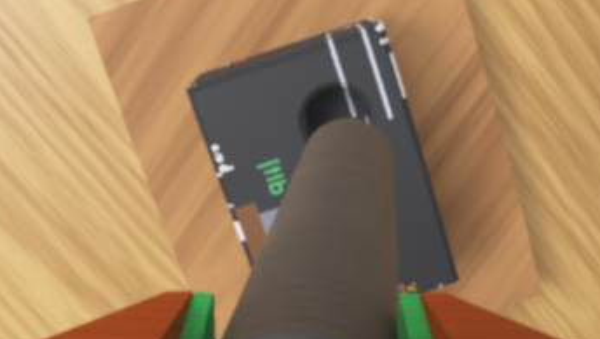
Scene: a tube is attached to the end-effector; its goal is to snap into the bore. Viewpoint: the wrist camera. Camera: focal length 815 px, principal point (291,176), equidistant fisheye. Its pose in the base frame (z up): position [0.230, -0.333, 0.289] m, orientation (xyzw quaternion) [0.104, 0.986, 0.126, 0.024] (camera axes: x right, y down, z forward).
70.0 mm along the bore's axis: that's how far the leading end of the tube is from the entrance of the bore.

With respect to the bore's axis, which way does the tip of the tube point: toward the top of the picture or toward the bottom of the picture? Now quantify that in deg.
0 degrees

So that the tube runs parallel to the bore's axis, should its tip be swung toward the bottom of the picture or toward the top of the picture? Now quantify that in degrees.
0 degrees

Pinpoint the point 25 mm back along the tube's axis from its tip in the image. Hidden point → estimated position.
(342,195)

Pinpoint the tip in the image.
(348,162)

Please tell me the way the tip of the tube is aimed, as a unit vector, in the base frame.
[-0.09, 0.02, -1.00]

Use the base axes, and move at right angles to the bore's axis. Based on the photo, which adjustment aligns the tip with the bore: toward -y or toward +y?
+y

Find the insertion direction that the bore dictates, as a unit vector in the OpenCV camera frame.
[0.02, -0.25, 0.97]

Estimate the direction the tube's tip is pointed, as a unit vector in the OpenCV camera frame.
[0.11, -0.25, 0.96]

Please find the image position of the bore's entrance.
(337,120)

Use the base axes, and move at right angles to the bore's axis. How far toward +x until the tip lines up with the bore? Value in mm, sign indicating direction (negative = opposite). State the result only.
+1

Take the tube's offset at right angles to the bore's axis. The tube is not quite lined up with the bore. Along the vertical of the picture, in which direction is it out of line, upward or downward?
Upward

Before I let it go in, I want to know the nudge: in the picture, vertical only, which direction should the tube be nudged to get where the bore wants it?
Down

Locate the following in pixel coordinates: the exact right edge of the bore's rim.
(370,120)

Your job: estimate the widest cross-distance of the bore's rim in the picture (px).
67

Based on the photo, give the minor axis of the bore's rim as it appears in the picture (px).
66

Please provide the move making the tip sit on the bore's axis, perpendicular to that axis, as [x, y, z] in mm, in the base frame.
[0.7, 4.1, 0.0]

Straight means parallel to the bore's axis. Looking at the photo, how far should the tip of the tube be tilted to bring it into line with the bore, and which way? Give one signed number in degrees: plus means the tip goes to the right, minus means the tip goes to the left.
-5°

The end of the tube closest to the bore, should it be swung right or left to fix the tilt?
It should be swung left.

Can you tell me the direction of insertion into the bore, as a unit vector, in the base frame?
[0.00, 0.00, -1.00]

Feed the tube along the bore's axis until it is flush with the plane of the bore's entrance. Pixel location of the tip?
(336,106)

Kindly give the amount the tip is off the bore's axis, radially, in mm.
4
